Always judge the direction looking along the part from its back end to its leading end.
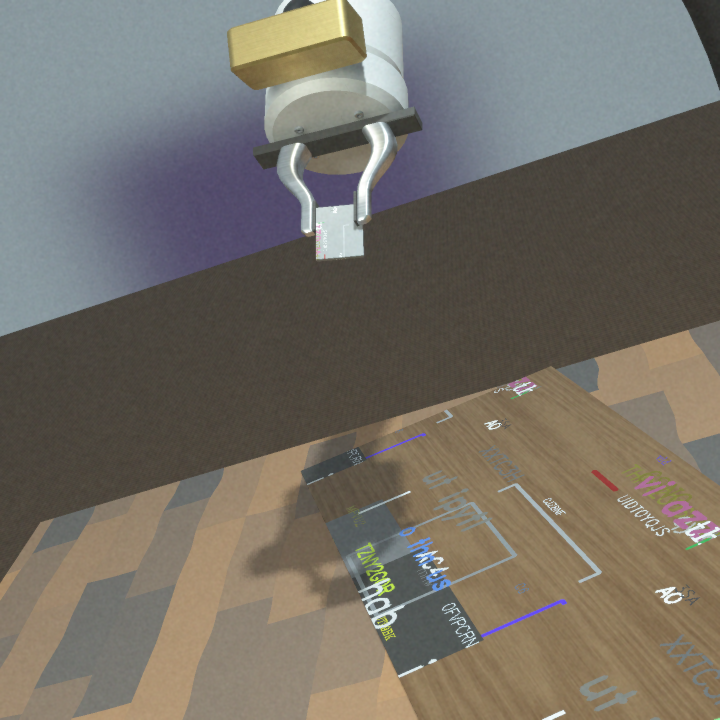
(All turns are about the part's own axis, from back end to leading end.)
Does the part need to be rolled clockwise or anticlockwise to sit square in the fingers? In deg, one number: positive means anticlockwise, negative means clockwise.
-13

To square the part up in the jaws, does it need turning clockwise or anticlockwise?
clockwise
